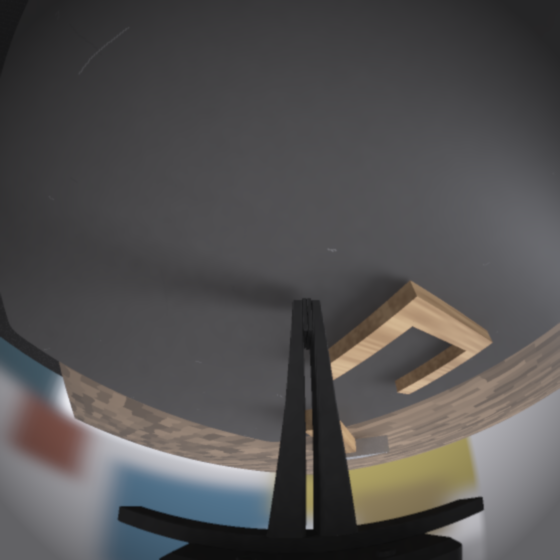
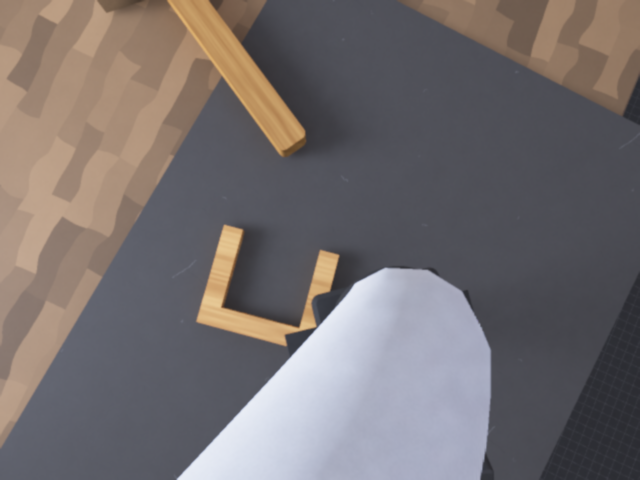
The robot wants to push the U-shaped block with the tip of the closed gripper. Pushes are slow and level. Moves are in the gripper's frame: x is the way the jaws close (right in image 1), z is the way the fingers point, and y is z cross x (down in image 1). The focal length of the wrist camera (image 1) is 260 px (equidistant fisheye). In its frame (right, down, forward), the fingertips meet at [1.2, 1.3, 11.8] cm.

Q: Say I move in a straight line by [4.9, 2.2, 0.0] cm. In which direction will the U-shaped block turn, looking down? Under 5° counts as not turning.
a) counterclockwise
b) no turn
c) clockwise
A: b

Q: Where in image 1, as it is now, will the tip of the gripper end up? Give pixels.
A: [389, 335]

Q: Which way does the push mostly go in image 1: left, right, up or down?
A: right

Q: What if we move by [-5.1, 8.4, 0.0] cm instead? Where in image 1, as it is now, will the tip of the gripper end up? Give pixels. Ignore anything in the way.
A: [224, 379]

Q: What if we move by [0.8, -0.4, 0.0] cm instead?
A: [323, 303]

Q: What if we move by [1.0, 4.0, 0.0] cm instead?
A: [316, 352]
